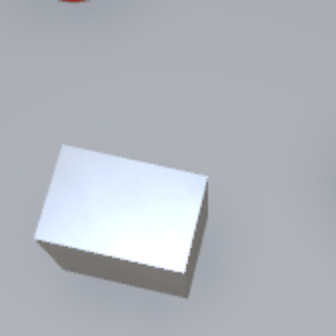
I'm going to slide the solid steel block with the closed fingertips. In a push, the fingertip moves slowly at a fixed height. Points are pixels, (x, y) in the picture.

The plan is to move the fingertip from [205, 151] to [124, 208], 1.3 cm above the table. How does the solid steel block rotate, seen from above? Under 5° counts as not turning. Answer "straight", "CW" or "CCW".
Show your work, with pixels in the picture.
In the picture, it goes mostly left.
The center of mass is at [129, 227]. Projected to the push's height, it's at [134, 237].
The push's line passes above the center of mass.
Pushing left, above the center of mass, turns it counterclockwise.
Answer: CCW
